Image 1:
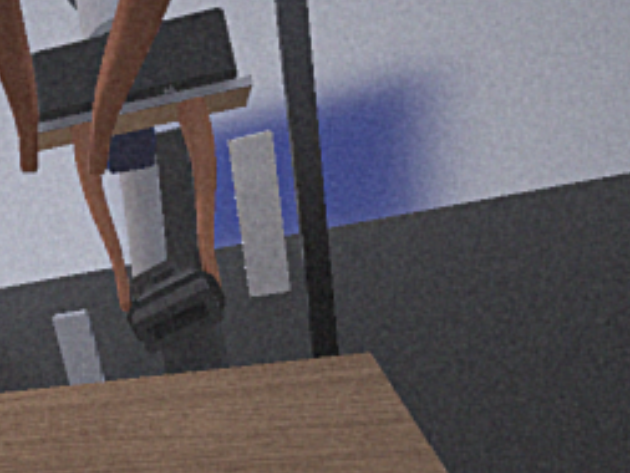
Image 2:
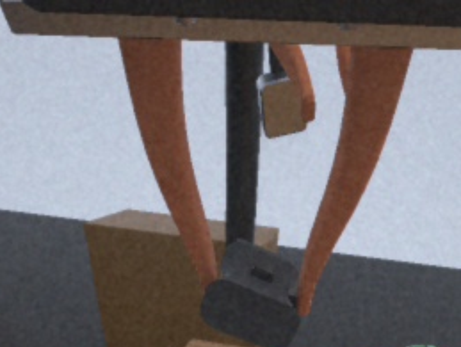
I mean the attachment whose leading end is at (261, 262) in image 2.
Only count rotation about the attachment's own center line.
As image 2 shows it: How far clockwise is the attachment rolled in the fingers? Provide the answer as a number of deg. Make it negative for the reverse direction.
19.1
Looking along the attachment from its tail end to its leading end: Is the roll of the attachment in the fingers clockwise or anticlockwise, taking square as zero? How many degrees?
19.1° clockwise
